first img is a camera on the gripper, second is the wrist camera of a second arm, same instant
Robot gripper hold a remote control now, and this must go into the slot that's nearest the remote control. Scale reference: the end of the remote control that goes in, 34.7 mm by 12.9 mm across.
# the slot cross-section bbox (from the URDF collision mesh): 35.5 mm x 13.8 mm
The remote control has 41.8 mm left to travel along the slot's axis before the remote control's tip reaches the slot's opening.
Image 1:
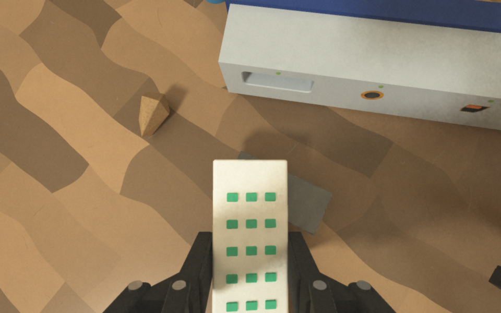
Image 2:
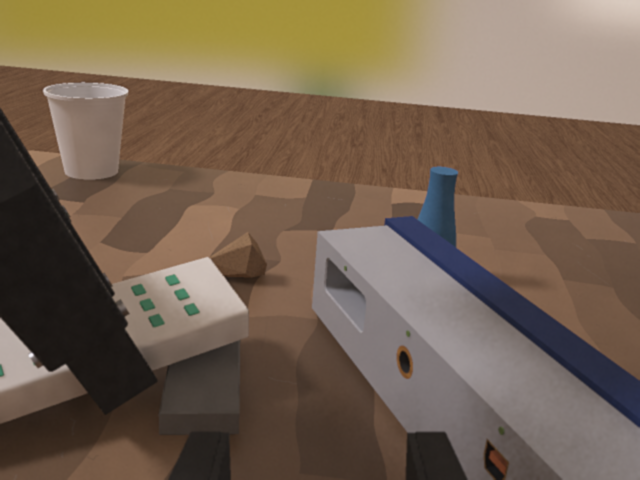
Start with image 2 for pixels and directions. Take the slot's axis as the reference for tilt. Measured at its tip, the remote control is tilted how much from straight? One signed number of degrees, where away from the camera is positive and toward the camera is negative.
+5°

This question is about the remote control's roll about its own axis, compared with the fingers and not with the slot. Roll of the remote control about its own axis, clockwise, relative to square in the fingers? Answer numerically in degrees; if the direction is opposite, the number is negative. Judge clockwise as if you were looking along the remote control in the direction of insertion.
+7

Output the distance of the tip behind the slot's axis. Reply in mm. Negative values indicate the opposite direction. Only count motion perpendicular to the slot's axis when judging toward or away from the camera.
+5.6

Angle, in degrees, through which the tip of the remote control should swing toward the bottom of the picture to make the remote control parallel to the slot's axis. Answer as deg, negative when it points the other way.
+10

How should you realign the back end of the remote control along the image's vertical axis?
Tilt it up

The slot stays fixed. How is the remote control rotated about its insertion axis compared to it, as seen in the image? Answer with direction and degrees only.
clockwise 11 degrees

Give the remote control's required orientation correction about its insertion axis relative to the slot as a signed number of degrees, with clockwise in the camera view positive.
-11°

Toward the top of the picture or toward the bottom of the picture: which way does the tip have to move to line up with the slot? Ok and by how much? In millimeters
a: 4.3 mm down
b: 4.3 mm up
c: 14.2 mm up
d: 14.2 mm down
a

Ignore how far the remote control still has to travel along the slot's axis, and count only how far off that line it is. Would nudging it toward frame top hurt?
Yes
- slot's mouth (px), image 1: (277, 82)
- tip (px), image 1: (249, 160)
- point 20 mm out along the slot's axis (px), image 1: (271, 119)
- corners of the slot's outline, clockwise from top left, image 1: (241, 71), (314, 81), (310, 92), (244, 83)
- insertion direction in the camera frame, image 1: [0.17, -0.97, 0.16]
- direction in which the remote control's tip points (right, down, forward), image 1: [0.00, -1.00, 0.05]
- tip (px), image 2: (228, 295)
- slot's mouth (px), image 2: (343, 293)
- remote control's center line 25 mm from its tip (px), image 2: (160, 316)
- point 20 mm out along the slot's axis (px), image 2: (292, 299)
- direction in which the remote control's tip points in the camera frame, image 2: [0.86, -0.25, 0.45]
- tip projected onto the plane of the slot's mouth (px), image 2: (336, 282)
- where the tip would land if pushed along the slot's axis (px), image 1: (263, 79)
